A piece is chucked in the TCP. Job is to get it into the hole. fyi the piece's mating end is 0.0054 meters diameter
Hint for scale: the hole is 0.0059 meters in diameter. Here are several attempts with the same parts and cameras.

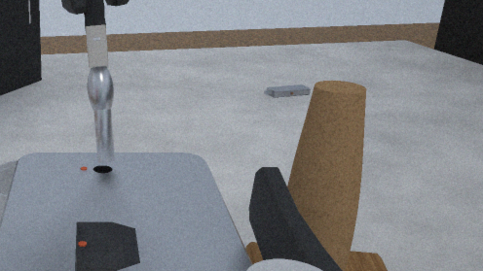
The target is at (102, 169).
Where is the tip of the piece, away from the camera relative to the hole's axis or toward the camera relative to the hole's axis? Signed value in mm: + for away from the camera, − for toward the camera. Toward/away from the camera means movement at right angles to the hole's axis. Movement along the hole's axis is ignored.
0.3
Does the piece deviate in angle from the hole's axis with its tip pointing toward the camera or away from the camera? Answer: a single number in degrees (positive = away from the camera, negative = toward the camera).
-19.7
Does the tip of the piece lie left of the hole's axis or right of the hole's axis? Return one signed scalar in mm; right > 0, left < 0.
1.1
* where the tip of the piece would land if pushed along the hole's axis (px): (106, 168)
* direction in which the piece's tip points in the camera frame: [0.08, 1.00, 0.05]
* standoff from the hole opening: 2.3 mm

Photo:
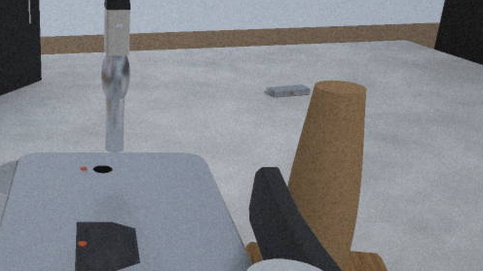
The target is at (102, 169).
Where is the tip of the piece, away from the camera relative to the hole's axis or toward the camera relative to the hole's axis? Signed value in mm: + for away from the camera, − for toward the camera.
-6.3
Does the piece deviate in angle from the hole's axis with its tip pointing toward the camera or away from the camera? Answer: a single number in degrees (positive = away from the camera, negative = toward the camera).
0.0
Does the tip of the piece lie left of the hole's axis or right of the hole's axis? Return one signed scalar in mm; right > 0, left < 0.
3.4
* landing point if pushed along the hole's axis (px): (113, 178)
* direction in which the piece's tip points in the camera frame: [0.00, 0.92, 0.39]
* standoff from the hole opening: 9.2 mm

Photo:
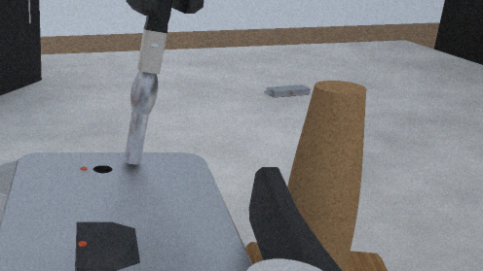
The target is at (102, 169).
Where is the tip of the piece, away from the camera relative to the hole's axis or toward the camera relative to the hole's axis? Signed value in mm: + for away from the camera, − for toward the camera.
4.4
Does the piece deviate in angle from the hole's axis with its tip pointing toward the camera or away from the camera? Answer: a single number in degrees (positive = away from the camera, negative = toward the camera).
-8.6
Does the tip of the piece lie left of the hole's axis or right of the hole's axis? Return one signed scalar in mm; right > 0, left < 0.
8.8
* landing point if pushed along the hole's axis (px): (131, 164)
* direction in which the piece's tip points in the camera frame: [-0.15, 0.96, 0.25]
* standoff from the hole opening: 0.7 mm

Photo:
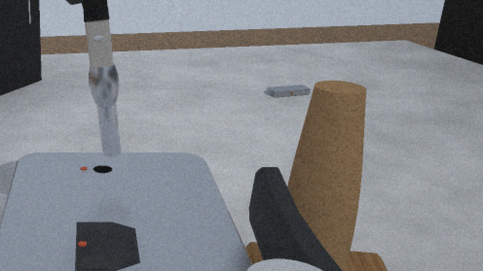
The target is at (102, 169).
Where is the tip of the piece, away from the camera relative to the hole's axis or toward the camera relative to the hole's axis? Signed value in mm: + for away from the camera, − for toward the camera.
-9.9
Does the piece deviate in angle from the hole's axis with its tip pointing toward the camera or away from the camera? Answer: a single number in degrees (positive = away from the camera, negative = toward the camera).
10.0
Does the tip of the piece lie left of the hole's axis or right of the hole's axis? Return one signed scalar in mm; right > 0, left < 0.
2.7
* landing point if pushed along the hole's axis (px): (111, 183)
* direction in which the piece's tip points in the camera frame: [0.12, 0.84, 0.53]
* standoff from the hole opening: 9.7 mm

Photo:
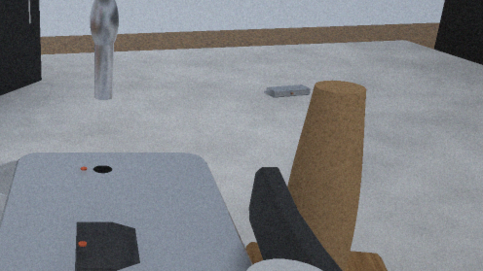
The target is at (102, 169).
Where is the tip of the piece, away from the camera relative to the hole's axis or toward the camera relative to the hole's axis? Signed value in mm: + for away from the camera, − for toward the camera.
0.0
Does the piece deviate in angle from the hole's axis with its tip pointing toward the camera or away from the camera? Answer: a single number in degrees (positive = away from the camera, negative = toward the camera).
0.0
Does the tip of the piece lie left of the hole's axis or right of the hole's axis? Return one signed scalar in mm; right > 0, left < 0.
0.0
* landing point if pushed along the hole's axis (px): (102, 169)
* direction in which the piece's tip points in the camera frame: [0.00, 0.92, 0.39]
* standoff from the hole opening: 22.8 mm

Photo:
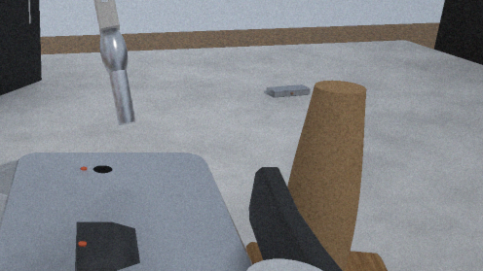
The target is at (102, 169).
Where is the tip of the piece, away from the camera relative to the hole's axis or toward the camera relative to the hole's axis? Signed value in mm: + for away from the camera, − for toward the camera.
2.4
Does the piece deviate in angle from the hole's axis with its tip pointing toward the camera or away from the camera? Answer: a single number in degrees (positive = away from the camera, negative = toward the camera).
-24.6
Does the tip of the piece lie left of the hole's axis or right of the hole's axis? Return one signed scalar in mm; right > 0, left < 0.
7.1
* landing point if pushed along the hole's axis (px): (126, 166)
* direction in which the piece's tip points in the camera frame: [0.18, 0.98, -0.04]
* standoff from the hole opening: 14.0 mm

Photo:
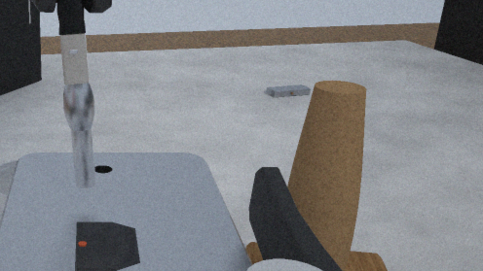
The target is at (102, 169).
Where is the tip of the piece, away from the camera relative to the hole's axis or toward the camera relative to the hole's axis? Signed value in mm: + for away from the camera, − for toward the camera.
-23.8
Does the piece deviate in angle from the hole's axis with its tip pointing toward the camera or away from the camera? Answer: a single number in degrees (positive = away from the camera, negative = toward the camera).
-2.3
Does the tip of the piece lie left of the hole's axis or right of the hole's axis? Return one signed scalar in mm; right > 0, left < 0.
-4.8
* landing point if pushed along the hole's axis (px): (85, 204)
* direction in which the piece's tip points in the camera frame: [0.08, 0.93, 0.35]
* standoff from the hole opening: 6.0 mm

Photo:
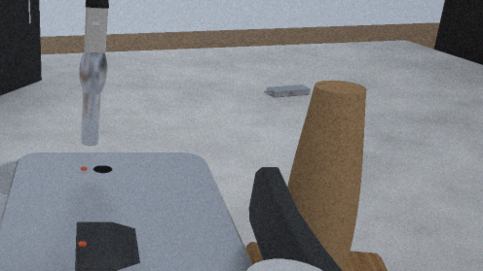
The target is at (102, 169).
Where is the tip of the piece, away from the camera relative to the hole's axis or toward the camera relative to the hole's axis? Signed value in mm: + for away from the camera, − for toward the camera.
-0.7
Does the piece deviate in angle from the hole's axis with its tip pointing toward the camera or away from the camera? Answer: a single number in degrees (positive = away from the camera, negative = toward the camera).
0.6
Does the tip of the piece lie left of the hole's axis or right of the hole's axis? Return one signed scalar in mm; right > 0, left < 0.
-4.1
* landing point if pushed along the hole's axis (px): (89, 170)
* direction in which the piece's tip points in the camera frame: [-0.05, 0.92, 0.40]
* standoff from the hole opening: 8.9 mm
